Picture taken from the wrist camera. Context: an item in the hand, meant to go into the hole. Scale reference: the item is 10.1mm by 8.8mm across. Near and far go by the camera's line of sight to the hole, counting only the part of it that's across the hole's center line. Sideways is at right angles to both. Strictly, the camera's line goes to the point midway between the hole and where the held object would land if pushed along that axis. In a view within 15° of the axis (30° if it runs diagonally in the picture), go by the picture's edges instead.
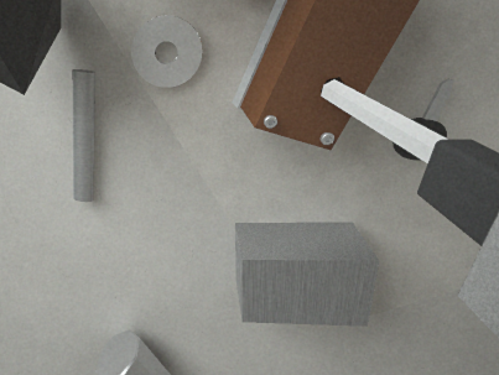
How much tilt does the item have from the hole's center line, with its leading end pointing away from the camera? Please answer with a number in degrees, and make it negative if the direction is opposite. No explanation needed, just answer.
-7.5
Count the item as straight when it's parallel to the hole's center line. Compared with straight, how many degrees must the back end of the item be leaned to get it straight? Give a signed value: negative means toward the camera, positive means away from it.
-7.5°
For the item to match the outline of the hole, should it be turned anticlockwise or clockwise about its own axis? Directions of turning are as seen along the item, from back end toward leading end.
clockwise
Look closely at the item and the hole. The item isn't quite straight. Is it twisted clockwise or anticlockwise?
anticlockwise
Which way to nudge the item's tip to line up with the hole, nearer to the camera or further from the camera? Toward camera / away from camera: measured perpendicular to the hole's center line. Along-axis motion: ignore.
further
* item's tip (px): (331, 90)
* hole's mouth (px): (333, 88)
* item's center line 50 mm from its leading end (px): (423, 143)
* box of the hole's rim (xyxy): [322, 77, 345, 99]
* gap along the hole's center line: 3.2 mm
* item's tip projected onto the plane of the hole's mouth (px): (328, 88)
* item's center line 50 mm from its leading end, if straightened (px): (406, 137)
